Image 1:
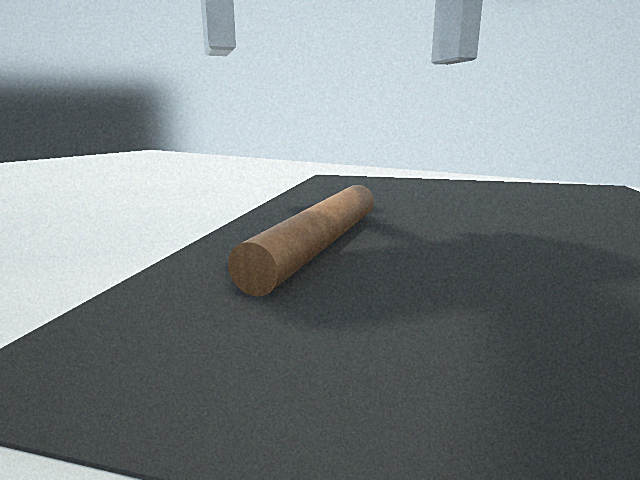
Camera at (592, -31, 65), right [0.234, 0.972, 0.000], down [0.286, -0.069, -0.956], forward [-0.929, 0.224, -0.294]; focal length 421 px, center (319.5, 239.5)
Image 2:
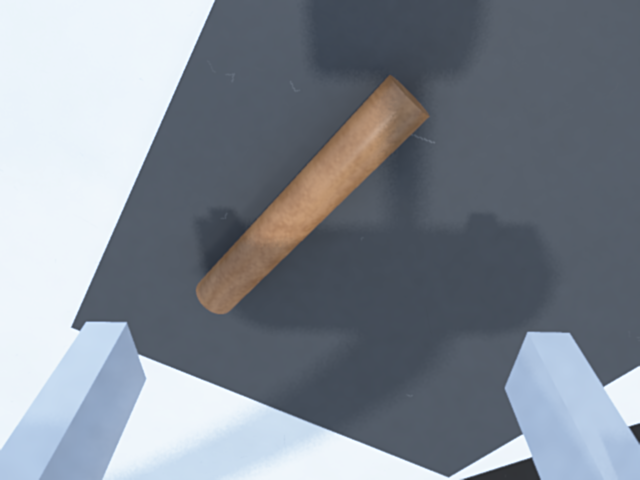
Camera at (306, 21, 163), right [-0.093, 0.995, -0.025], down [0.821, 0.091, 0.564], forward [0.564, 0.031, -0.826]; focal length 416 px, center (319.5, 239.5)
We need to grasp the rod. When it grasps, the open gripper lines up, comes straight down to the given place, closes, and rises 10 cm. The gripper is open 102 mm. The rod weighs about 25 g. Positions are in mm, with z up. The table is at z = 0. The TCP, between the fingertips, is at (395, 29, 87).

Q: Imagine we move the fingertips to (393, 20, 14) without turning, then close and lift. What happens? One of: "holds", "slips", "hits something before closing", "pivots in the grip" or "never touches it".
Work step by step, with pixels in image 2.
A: Open fingertips: (183, 207) and (429, 211)
Their height above the table: 14 mm
Way in: clear.
The fingers overlap it by 6 mm from their tips.
They meet a corner or a slope.
That's too steep for friction to hold.
Answer: slips
